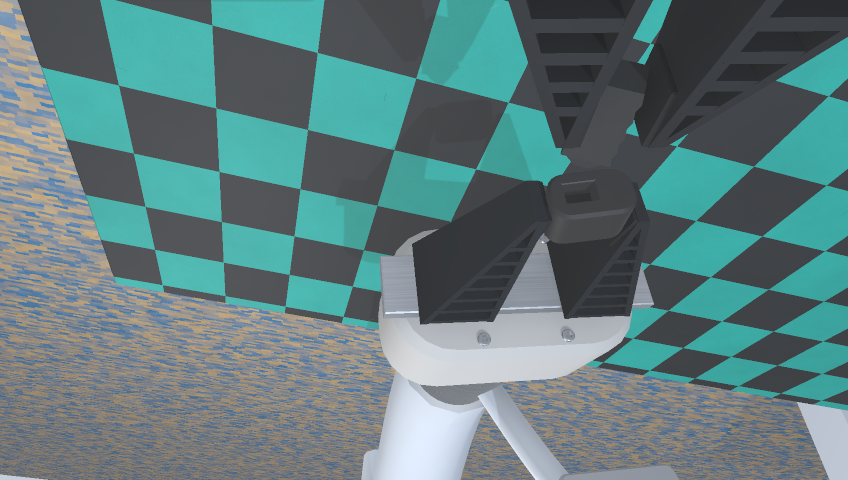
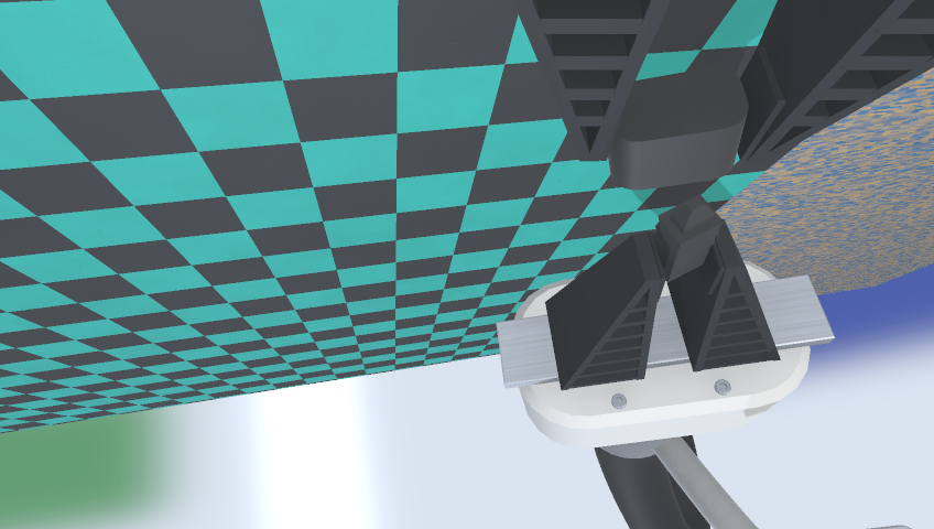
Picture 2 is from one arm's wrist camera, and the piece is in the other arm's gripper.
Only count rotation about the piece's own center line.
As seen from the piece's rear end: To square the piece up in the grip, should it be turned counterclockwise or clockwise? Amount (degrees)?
counterclockwise, 20°

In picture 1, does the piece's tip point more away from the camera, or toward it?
away

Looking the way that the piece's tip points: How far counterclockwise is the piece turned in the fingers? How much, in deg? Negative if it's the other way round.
-20
